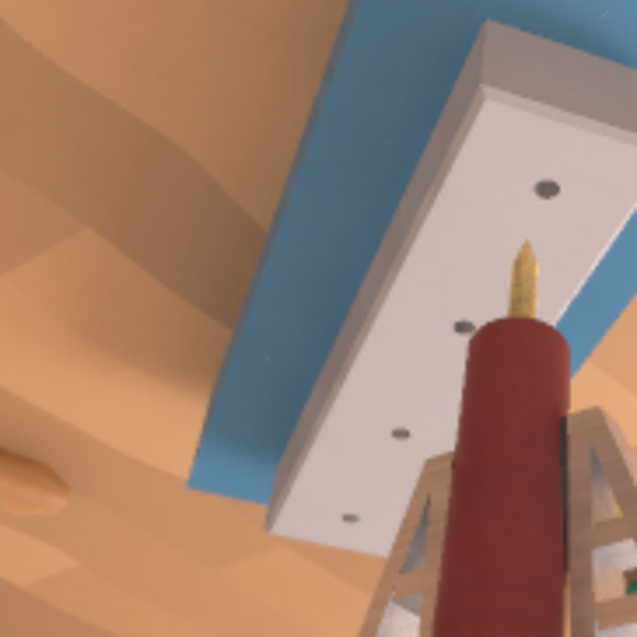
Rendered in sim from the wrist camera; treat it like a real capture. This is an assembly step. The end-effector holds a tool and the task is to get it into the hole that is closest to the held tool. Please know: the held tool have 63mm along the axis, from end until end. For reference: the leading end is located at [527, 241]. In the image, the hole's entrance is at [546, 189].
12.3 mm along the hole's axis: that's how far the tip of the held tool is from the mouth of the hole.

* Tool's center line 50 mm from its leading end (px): [503, 571]
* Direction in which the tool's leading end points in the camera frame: [0.06, -0.59, 0.80]
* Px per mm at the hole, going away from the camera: 4.9
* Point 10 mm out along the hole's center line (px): [546, 241]
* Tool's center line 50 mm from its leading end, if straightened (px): [518, 607]
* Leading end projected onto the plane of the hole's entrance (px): [528, 176]
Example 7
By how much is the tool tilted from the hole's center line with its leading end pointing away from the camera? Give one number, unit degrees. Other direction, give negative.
8
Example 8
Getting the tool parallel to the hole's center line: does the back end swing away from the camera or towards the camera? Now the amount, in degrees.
Away, 8°
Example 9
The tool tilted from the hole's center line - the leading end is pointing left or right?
Right
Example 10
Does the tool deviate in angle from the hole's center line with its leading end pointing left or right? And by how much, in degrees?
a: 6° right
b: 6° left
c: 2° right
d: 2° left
c
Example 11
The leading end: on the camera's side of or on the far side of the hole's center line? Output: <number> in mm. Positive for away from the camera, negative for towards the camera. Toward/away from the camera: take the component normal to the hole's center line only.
-2.5
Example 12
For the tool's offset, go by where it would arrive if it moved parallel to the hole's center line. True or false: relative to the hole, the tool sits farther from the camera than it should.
False
